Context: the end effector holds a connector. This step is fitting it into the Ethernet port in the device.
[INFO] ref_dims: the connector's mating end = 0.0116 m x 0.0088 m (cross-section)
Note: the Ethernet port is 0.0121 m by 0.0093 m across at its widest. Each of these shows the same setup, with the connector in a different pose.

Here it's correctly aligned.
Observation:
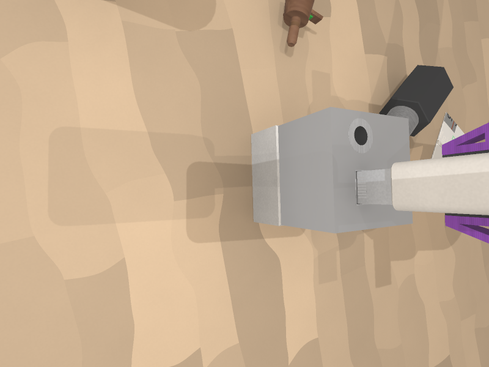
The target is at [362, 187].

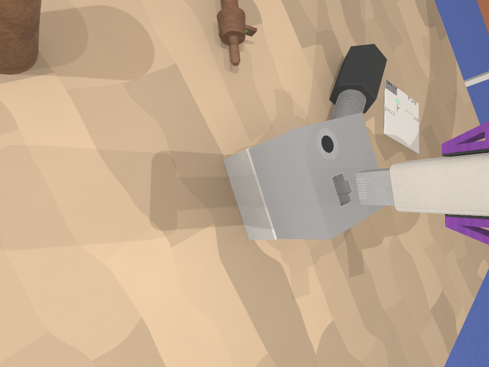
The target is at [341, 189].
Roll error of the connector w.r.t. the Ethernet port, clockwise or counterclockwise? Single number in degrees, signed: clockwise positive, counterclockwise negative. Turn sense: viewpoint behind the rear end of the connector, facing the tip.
6
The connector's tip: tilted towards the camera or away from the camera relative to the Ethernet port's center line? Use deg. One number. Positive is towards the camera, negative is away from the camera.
-5
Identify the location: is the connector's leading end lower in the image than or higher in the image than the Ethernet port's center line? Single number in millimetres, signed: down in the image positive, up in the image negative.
0.4

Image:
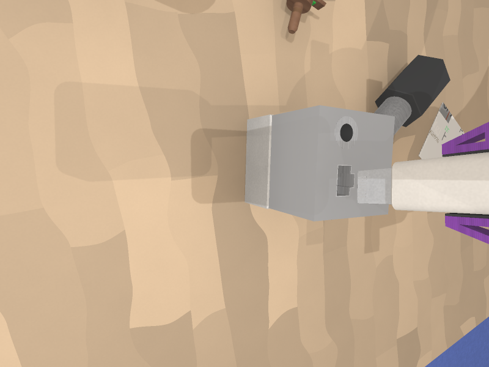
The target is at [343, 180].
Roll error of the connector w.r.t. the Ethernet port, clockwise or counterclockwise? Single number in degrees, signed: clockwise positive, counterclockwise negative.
5
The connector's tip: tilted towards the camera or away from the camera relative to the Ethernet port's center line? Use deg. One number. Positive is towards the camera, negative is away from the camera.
-1
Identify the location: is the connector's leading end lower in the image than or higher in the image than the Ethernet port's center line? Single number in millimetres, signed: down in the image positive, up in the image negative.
1.8

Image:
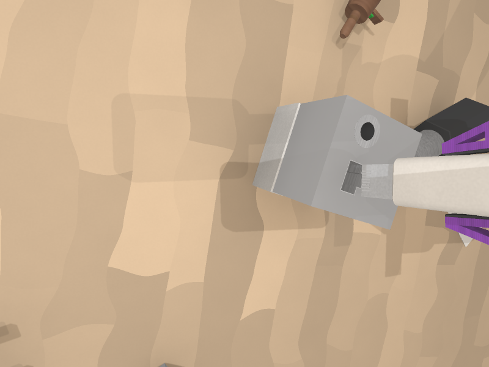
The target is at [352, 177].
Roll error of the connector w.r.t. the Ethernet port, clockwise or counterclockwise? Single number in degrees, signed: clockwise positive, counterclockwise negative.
-16
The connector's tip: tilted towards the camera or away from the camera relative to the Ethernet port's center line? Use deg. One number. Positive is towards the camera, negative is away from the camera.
1
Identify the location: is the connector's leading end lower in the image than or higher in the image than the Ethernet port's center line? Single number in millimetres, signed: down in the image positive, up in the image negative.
0.0

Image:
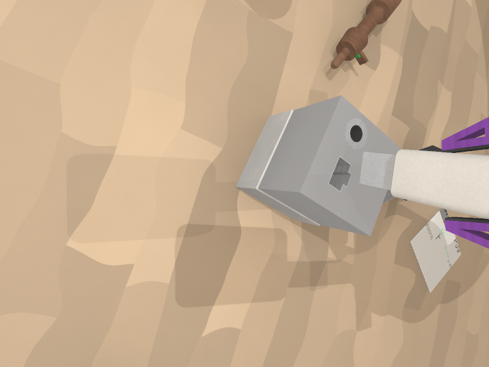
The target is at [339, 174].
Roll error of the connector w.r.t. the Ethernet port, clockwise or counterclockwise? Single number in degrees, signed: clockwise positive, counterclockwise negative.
-28
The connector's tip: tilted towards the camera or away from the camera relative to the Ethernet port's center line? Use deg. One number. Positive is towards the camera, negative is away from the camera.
-3
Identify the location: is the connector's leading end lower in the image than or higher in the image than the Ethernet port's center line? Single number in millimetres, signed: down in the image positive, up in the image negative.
-2.4

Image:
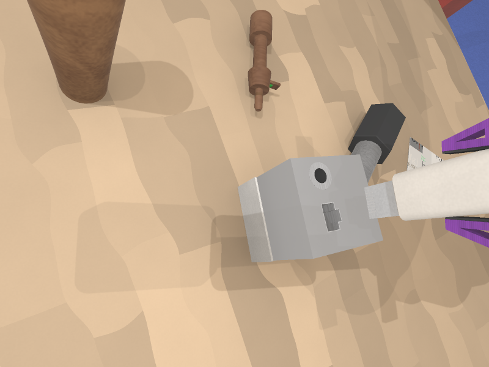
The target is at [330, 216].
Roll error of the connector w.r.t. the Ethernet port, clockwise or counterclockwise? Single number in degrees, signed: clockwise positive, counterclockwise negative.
4
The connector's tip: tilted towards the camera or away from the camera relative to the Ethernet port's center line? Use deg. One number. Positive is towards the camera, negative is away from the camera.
-7
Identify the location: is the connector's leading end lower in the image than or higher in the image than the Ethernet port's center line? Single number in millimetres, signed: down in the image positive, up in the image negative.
-1.8

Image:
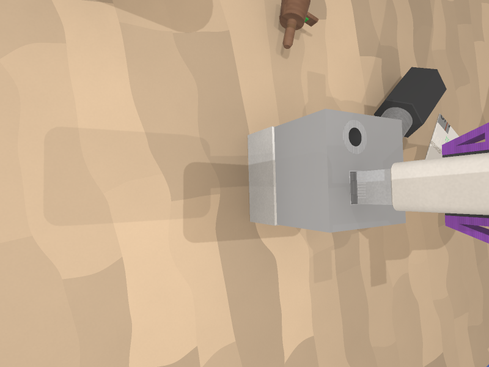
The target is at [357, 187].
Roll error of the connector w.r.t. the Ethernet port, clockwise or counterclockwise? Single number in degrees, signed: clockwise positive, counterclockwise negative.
0
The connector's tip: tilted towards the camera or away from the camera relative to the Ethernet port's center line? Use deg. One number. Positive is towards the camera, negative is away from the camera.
0
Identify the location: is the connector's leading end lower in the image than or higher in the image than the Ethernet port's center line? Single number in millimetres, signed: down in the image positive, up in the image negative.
0.1

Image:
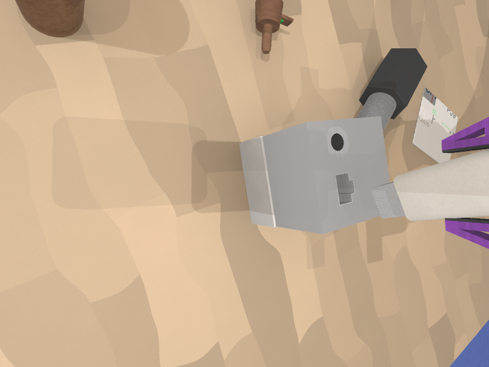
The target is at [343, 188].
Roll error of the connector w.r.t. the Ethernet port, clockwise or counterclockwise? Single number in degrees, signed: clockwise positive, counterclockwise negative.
-5
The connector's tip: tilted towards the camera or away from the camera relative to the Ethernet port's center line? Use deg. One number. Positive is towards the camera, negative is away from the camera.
-17
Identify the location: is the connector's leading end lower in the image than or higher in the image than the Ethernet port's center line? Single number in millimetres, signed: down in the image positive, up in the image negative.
4.9
